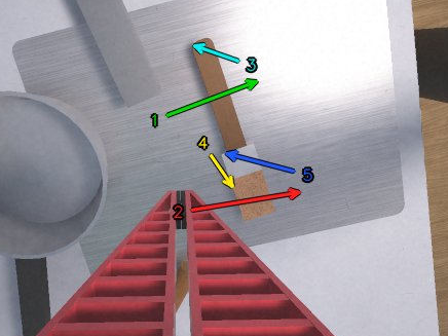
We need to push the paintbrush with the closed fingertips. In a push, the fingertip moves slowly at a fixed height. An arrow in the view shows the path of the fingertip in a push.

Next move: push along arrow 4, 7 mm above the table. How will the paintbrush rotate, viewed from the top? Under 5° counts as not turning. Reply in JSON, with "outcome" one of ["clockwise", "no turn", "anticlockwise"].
{"outcome": "no turn"}
